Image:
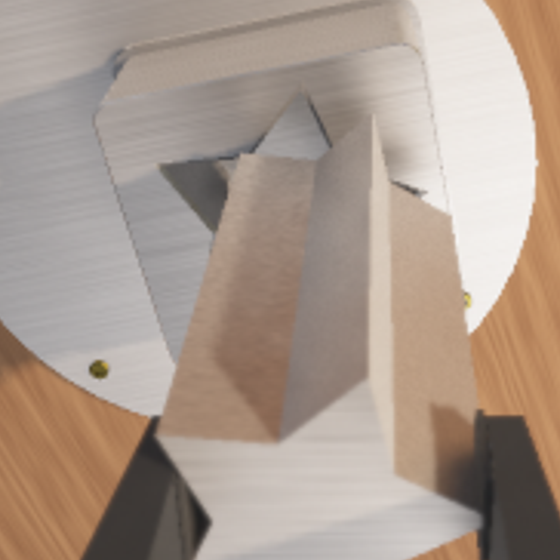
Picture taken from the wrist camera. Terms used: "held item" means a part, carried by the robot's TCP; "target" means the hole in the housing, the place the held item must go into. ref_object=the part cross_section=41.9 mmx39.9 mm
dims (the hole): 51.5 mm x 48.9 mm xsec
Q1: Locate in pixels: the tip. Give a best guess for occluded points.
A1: (337, 215)
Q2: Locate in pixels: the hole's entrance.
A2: (289, 218)
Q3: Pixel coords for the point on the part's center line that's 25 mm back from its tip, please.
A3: (332, 277)
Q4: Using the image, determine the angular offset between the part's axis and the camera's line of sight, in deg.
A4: 25°
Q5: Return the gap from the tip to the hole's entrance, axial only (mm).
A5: 11.2 mm
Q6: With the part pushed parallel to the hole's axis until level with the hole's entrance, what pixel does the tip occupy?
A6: (337, 193)
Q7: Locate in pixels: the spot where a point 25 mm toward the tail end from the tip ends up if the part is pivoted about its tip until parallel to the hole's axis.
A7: (339, 274)
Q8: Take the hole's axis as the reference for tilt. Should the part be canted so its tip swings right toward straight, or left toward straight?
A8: Left
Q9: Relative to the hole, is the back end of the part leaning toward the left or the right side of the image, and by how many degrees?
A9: Toward the left side, 3 degrees
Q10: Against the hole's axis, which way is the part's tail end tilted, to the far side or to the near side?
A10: far side
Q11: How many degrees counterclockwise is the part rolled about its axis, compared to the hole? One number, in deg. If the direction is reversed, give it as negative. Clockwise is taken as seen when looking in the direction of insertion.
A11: -11
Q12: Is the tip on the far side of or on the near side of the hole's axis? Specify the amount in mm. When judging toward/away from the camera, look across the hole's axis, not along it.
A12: near side, 5.9 mm
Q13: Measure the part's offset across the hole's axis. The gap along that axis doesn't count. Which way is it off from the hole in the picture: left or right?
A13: Right
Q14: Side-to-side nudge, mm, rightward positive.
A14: -9.6 mm
